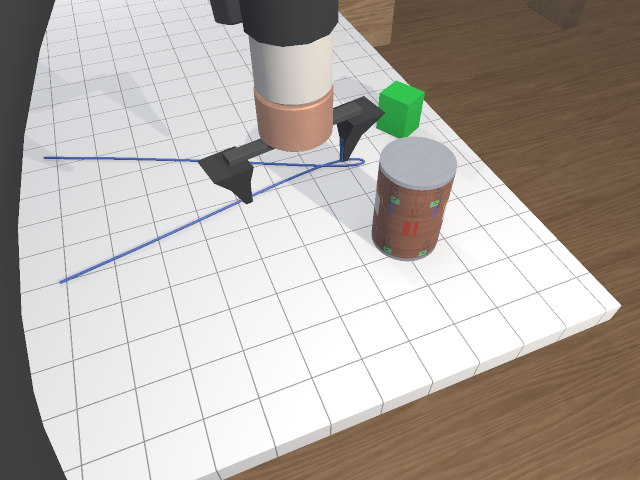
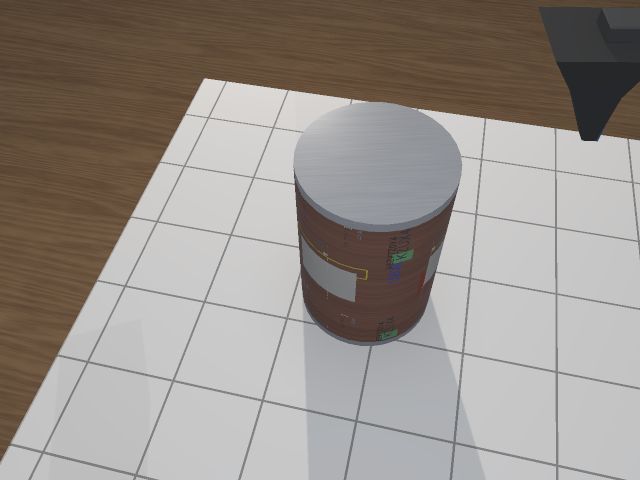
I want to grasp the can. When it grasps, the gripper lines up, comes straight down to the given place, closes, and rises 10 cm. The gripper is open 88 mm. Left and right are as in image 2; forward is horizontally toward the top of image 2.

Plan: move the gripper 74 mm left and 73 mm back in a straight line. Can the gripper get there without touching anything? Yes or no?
Yes
